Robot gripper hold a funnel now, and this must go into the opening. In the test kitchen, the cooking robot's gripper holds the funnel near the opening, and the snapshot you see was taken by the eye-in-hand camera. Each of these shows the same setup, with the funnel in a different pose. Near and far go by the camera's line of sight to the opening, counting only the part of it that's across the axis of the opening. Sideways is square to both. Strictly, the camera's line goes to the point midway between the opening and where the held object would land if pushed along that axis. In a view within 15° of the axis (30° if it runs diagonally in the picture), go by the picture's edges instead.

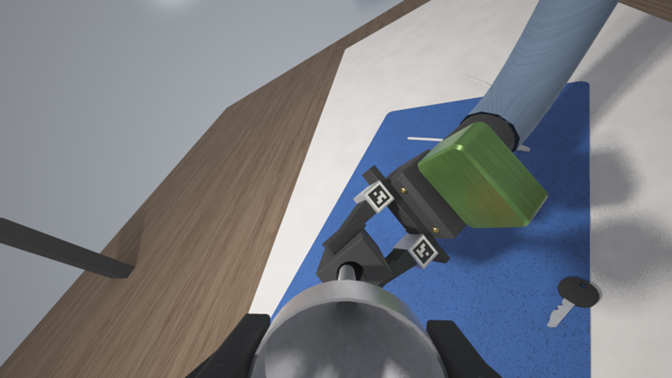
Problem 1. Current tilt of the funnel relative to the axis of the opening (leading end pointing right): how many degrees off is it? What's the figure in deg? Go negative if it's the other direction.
0
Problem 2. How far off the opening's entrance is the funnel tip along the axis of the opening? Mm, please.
0.2 mm

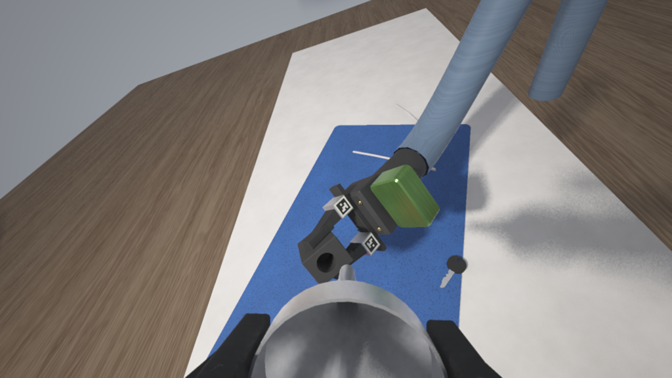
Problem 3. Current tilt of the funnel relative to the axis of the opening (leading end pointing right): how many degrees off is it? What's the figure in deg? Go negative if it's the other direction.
+14
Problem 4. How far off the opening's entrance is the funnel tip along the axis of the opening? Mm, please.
59.8 mm

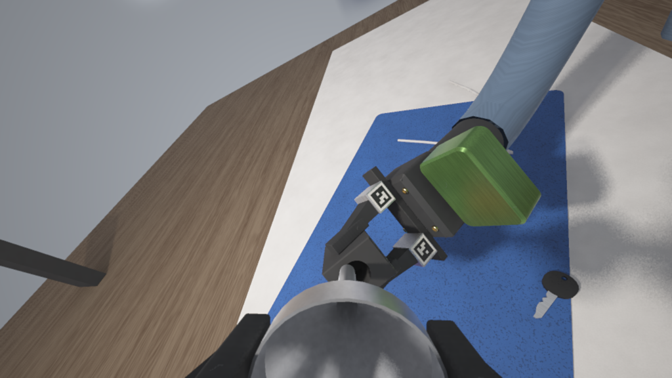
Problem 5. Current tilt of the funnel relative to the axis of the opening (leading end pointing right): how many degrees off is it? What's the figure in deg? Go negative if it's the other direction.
+4
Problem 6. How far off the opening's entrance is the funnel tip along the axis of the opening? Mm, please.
1.9 mm

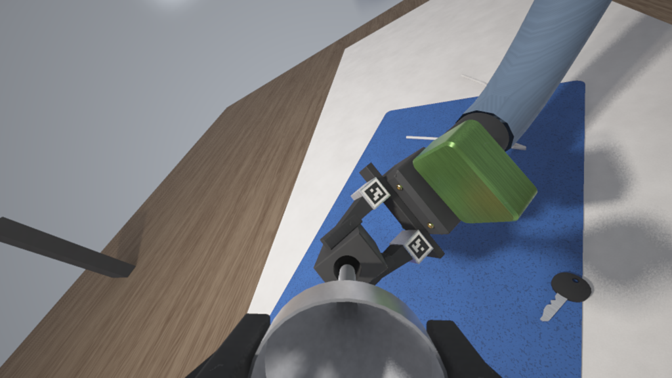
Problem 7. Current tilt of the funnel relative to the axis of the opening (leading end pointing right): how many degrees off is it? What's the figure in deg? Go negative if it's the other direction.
0
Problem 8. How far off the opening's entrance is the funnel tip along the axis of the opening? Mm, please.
4.0 mm

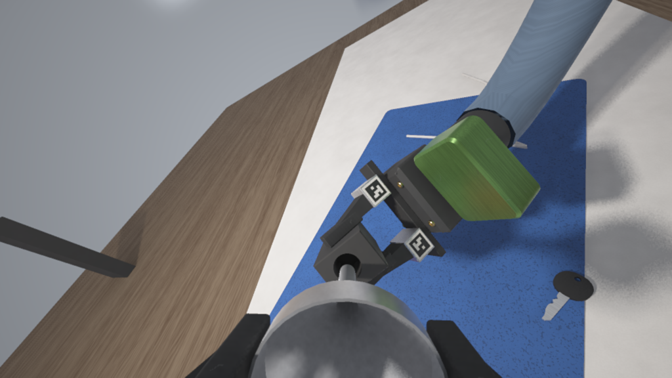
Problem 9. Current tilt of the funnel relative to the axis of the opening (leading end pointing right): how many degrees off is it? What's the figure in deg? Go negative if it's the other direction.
0
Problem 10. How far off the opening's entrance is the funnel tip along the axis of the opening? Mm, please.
2.5 mm

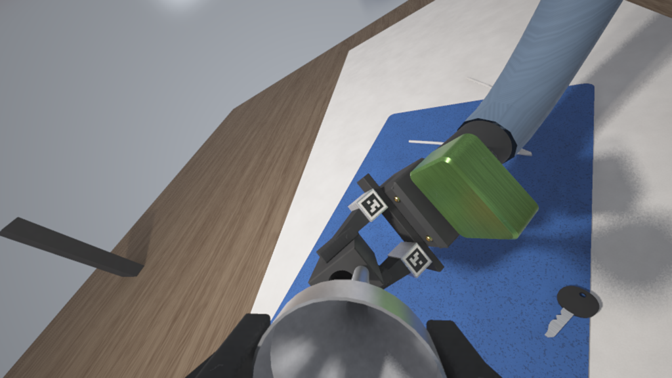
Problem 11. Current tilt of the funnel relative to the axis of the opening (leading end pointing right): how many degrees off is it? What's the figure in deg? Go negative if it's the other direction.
+5
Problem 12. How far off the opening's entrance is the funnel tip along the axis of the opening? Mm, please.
1.3 mm

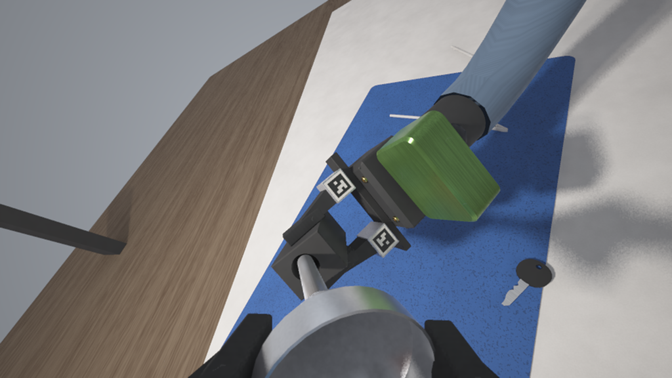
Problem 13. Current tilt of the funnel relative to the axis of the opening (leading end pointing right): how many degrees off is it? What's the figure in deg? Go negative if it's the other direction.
-17
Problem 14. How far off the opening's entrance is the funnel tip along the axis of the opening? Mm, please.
1.5 mm
